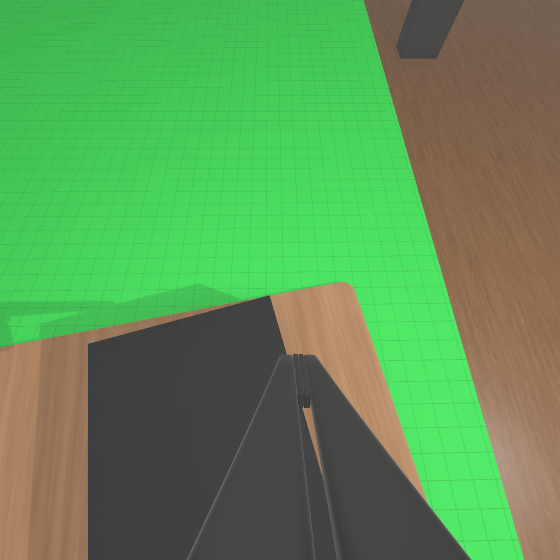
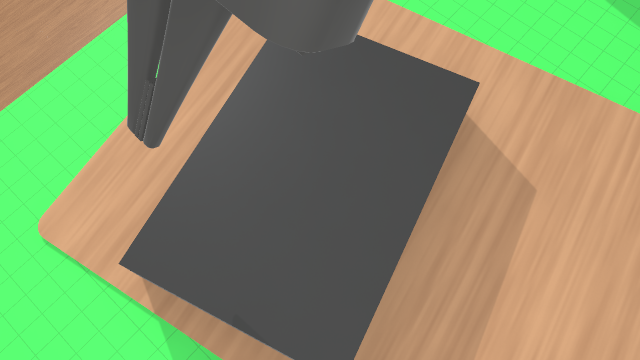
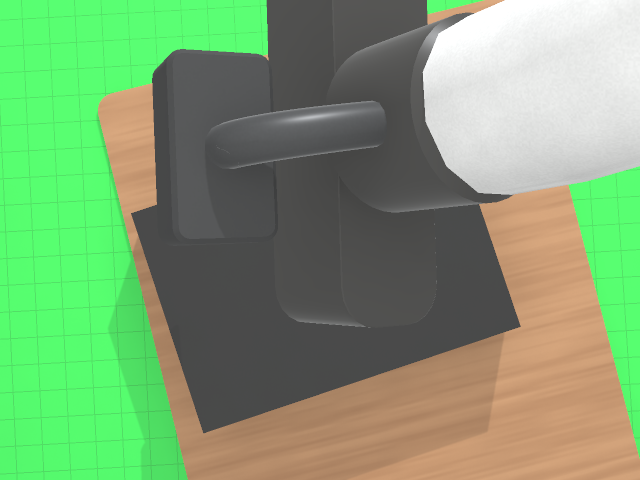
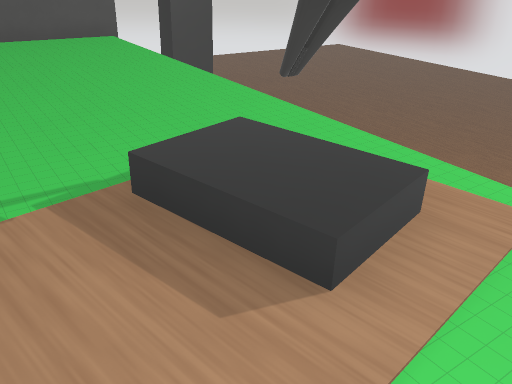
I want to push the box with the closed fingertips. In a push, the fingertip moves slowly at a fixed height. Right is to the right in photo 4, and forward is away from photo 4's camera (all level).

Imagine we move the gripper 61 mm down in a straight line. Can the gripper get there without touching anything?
No
